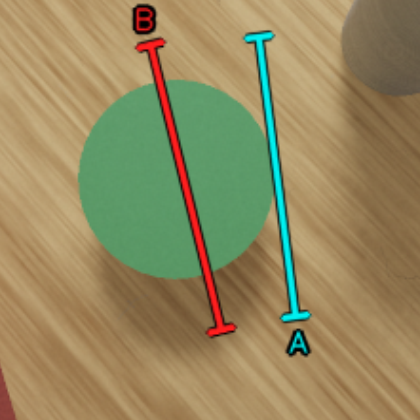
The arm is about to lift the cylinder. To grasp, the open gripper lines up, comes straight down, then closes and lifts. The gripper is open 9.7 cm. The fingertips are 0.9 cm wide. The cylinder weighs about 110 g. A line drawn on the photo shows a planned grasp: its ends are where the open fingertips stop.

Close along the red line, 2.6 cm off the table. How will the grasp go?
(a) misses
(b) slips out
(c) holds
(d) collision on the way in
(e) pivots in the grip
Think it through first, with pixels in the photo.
Open fingertips: [150, 44] and [221, 329]
Way in: clear.
The fingers overlap it by 1.5 cm from their tips.
Width at the pads: 6.1 cm
Once gripped, the pads press on it head-on.
Weight: about 110 g
Center of mass: [177, 179], 0.2 cm horizontally from the middle of where it's gripped
The pads can hold that.
Answer: c
